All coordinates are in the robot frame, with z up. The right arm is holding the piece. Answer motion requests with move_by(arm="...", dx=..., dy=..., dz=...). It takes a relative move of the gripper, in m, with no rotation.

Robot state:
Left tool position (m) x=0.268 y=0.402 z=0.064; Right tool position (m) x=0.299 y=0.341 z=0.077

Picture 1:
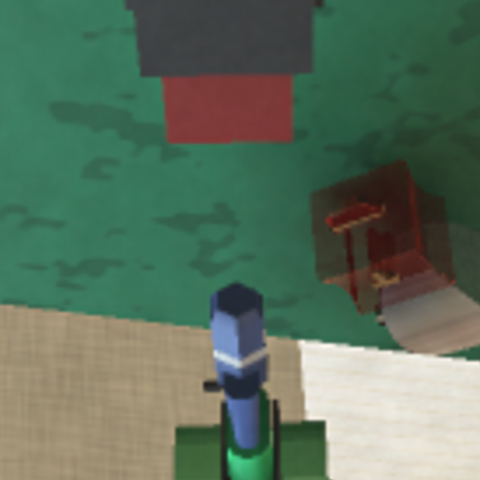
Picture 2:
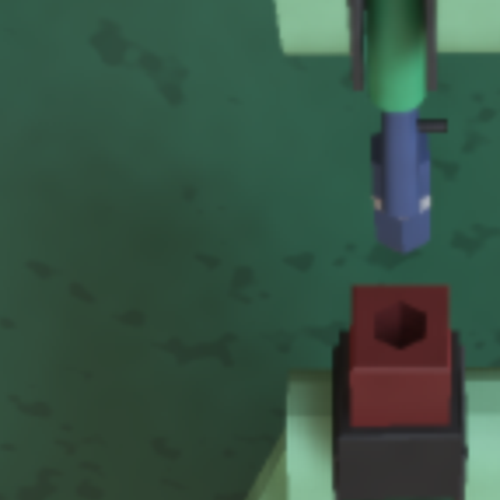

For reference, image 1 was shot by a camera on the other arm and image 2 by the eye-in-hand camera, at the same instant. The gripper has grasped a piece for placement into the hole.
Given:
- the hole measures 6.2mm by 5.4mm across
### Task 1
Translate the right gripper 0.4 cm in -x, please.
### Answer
move_by(arm="right", dx=-0.004, dy=0.000, dz=0.000)
